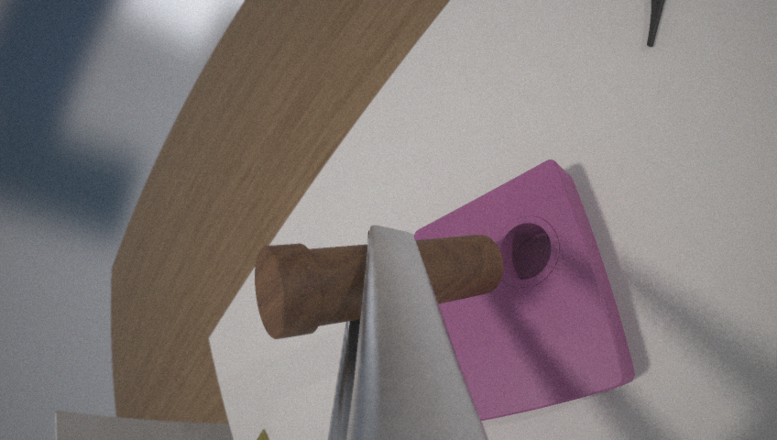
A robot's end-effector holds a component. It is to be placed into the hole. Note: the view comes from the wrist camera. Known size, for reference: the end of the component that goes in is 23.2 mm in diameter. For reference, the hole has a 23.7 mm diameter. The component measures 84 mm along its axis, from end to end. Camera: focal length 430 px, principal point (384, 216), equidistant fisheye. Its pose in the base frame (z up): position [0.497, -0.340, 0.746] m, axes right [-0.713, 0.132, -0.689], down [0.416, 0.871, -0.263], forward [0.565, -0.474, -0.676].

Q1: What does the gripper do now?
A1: Tilt the component's back end 20 deg toward the top of the picture and 7 deg toward the viewer, pivoting on its tip. Shift the component 11 mm toward the top of the picture and 7 mm toward the viewer. Then push it straight in.

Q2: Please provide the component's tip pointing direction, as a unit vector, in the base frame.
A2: [-0.31, -0.18, -0.93]

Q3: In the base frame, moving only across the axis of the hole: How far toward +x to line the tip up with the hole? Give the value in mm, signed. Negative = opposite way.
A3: -13

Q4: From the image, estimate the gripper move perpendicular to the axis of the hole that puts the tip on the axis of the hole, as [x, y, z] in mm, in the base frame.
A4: [-12.6, -4.1, 0.0]

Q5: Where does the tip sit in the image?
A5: (481, 264)

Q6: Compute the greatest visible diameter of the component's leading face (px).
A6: 59 px

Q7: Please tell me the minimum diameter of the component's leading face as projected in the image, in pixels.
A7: 42 px

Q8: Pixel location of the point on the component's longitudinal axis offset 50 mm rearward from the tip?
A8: (369, 280)

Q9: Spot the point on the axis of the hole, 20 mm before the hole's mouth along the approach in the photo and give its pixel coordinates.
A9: (501, 240)

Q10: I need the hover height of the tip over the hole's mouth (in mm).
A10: 17 mm

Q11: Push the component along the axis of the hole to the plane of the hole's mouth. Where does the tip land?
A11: (501, 271)
